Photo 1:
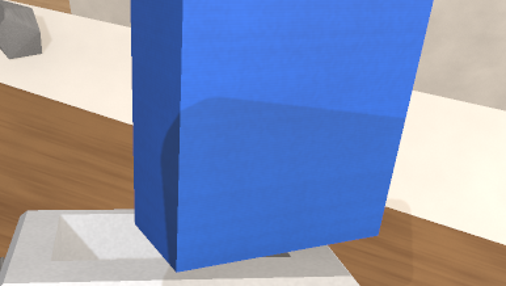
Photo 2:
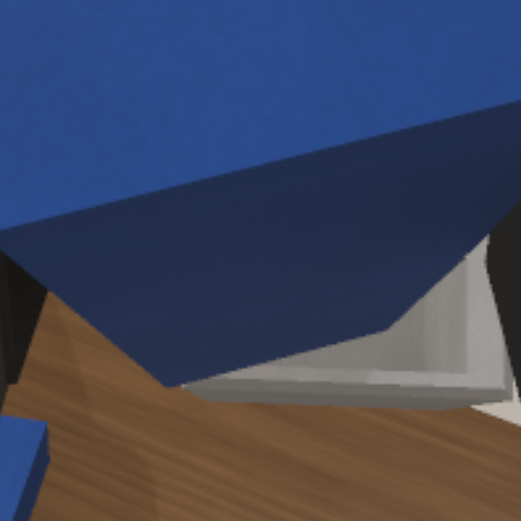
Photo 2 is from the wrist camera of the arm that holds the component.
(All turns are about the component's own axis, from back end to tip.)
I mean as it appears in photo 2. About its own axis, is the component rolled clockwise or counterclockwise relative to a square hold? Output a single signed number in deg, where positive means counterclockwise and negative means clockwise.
16.8
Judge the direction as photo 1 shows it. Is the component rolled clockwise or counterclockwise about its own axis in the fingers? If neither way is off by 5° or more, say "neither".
Counterclockwise
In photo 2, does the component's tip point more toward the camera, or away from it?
Away
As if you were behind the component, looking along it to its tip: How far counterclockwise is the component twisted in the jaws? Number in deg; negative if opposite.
16.8
